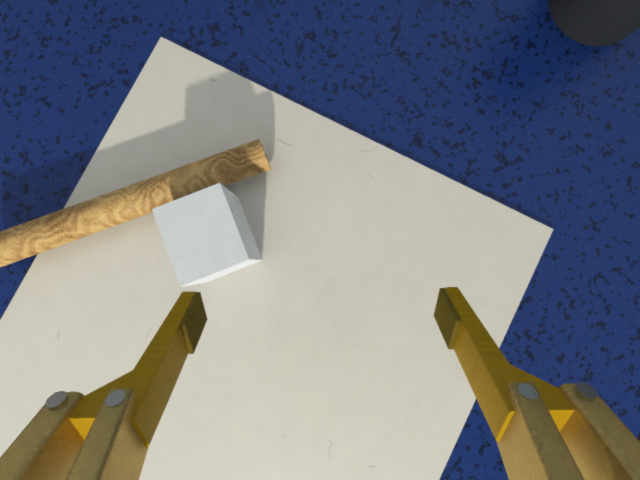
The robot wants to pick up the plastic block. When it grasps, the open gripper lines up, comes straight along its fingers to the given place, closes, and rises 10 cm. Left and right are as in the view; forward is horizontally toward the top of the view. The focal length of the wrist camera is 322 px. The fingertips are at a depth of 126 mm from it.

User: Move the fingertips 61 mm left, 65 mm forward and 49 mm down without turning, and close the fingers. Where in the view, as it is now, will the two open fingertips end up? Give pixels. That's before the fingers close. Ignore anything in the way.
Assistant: (128, 175) and (291, 172)

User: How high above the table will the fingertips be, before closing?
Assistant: 36 mm

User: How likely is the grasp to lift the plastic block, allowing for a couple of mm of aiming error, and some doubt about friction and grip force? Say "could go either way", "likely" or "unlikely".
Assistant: unlikely
